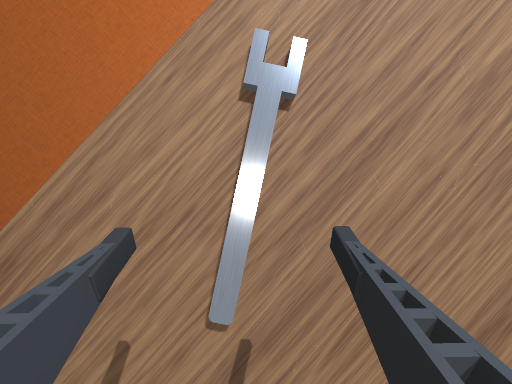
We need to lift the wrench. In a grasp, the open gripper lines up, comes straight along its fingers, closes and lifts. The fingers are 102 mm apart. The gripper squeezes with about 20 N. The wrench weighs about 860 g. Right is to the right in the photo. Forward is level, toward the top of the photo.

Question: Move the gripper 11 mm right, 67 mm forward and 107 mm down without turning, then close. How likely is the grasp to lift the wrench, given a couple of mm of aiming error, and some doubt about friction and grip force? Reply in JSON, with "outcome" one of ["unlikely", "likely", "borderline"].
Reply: {"outcome": "borderline"}

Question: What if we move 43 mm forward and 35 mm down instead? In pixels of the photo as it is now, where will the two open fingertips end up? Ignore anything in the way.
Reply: [161, 163] and [313, 163]

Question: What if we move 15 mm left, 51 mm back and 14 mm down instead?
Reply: [120, 323] and [298, 321]

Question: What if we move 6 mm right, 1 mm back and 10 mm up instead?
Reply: [137, 244] and [350, 242]

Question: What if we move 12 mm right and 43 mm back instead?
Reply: [157, 322] and [353, 320]

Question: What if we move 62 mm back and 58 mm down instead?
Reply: [172, 306] and [306, 304]

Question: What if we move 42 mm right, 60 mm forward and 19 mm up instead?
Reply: [208, 109] and [436, 109]

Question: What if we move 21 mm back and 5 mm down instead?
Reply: [138, 275] and [328, 273]
